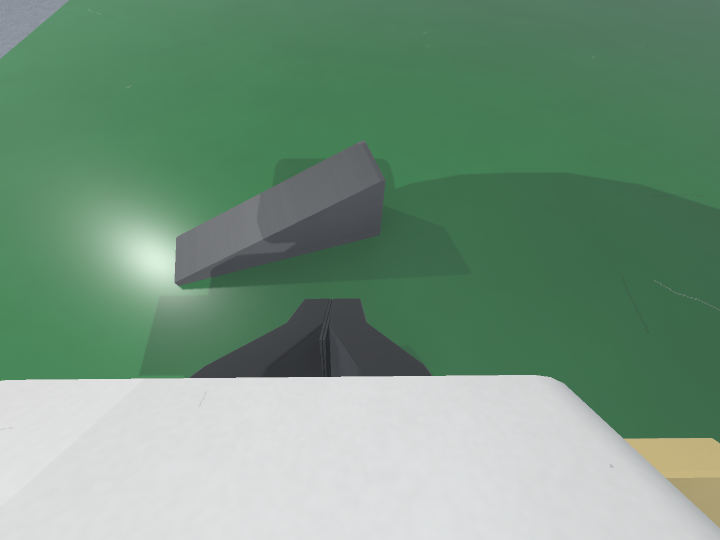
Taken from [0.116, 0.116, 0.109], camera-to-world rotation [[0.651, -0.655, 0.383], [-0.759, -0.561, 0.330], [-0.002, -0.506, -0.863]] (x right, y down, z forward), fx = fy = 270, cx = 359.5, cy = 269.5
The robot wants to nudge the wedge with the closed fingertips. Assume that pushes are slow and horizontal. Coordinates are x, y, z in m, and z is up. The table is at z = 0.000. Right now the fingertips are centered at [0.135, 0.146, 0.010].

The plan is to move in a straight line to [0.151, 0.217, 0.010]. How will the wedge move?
It slides, and turns clockwise by about 40° (seen from above).

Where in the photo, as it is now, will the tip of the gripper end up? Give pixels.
[249, 208]

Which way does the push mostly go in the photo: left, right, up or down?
up

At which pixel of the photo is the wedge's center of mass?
[302, 215]

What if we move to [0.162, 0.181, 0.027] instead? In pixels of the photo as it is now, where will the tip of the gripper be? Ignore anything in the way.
[312, 208]

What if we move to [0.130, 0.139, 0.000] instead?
[339, 352]
